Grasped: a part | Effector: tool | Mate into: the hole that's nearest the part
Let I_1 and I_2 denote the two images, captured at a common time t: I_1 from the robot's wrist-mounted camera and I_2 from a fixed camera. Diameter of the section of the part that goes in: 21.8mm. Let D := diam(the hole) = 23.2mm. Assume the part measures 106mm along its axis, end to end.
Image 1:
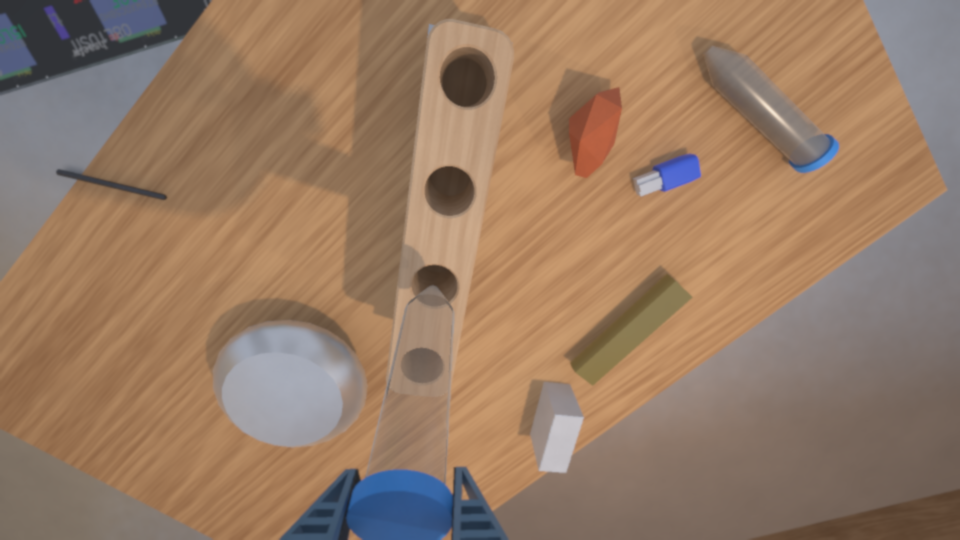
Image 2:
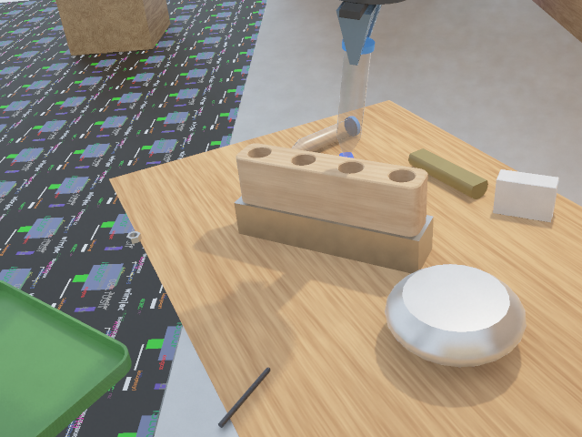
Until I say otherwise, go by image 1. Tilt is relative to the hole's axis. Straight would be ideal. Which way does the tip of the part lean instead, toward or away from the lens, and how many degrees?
Toward the lens, 8°

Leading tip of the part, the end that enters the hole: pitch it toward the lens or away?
Away

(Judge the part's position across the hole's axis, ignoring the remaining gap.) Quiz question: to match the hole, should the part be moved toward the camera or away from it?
Away from it

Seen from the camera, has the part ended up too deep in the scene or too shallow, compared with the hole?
Too shallow

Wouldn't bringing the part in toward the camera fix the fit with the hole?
No
